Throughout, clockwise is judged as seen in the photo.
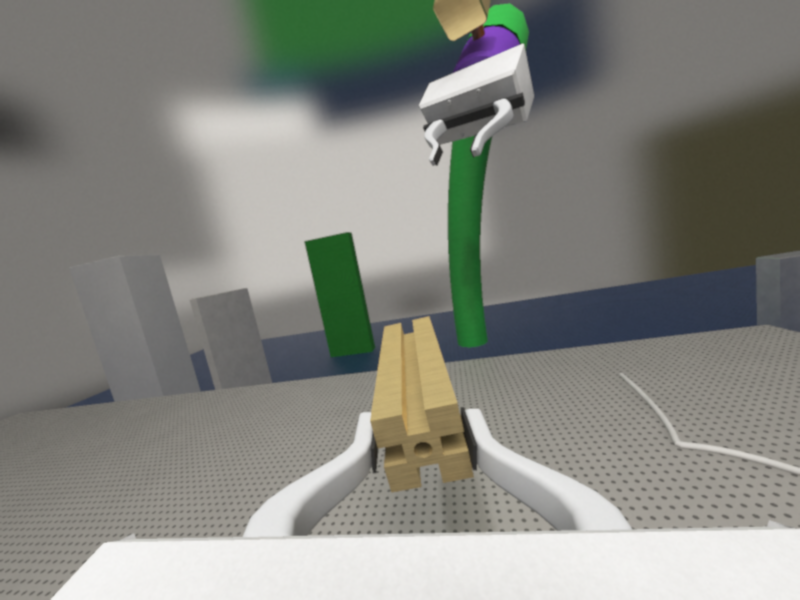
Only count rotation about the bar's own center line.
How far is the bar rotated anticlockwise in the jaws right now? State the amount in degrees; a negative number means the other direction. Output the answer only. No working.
11.0
